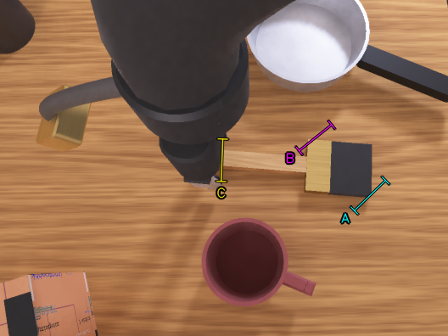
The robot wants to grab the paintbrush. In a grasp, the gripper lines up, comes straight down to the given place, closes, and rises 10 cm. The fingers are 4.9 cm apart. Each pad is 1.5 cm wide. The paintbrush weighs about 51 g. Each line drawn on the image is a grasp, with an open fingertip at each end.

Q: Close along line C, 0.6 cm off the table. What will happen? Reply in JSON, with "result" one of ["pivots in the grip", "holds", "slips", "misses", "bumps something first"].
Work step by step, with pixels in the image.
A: Open fingertips: [221, 181] and [222, 139]
Way in: clear.
The fingers overlap it by 0.6 cm from their tips.
Width at the pads: 1.8 cm
Once gripped, the pads press on it head-on.
Weight: about 51 g
Center of mass: [308, 166], 9.6 cm horizontally from the middle of where it's gripped
The pads can hold that.
Answer: {"result": "holds"}
